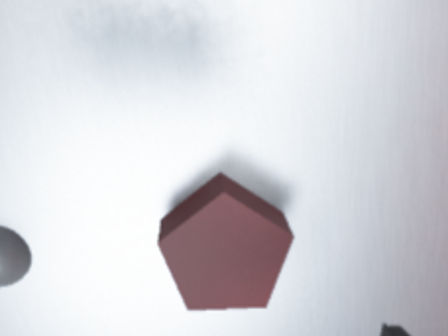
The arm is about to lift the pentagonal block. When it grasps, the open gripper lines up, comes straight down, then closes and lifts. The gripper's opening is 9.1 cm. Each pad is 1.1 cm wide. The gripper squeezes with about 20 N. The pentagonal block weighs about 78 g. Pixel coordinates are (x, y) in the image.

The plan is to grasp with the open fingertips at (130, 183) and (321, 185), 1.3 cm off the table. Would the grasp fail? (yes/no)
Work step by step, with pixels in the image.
Way in: clear.
The fingers overlap it by 1.9 cm from their tips.
They meet a corner or a slope.
That's too steep for friction to hold.
Answer: yes
